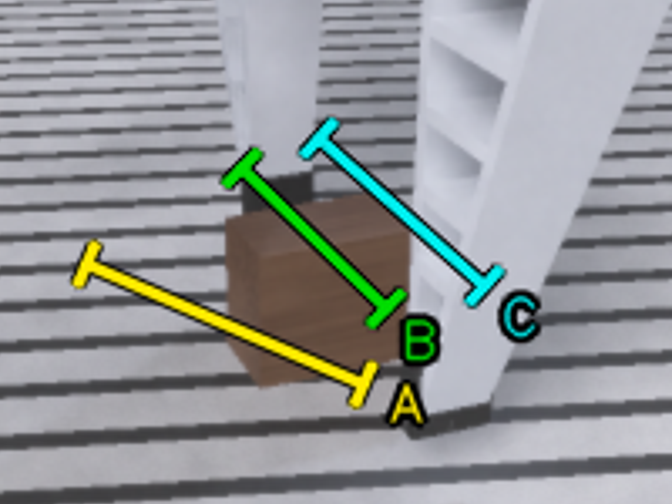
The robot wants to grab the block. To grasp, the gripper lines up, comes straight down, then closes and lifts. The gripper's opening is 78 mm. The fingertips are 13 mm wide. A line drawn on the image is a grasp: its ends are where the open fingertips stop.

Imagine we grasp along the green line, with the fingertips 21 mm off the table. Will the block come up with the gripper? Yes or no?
Yes
